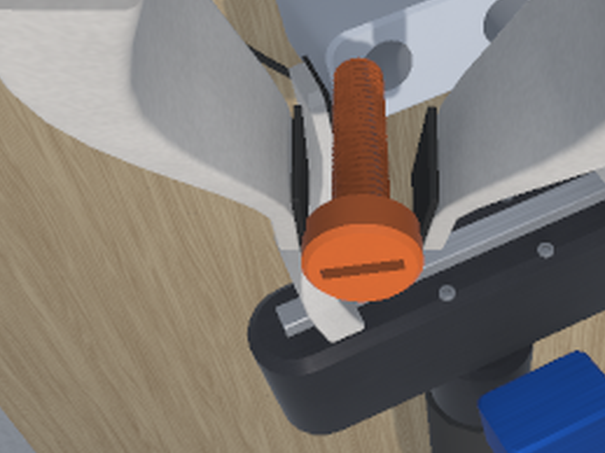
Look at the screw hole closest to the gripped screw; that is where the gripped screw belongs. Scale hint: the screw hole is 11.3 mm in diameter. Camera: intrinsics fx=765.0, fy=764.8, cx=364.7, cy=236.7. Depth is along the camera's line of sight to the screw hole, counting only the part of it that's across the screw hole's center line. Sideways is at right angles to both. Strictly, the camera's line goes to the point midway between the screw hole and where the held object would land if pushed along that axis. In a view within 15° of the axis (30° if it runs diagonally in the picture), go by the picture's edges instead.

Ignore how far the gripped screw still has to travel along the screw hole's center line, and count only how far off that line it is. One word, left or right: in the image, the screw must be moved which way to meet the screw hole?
right
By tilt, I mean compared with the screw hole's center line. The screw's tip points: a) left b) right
b
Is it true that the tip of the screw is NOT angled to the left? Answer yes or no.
yes
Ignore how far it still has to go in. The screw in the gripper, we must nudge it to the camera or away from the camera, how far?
Away from the camera, 5.9 mm.
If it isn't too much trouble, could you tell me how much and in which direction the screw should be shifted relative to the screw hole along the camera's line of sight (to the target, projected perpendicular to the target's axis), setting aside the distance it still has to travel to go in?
5.9 mm away from the camera
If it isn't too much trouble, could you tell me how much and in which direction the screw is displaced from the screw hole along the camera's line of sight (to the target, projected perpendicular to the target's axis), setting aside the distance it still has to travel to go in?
5.9 mm toward the camera
